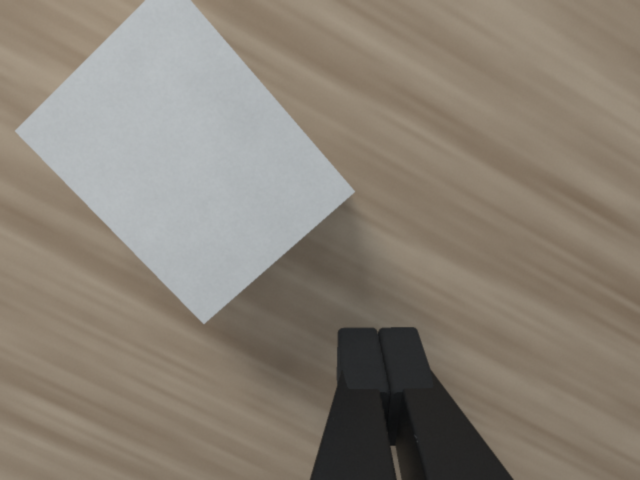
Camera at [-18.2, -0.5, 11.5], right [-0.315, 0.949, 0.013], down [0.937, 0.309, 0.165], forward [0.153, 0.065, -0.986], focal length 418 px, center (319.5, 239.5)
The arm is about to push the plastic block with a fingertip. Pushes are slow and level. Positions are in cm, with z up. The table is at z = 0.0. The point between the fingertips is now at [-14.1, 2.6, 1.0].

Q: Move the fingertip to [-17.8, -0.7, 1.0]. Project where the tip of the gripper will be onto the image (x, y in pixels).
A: [302, 184]

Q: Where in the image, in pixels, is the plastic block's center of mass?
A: [207, 163]

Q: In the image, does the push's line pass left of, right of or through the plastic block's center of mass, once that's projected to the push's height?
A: Right of it

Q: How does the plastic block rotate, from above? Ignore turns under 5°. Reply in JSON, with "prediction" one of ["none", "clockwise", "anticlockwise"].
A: {"prediction": "anticlockwise"}

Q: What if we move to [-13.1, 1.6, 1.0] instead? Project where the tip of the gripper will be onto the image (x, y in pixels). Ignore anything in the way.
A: [329, 377]

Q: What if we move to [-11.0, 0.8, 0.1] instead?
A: [278, 418]
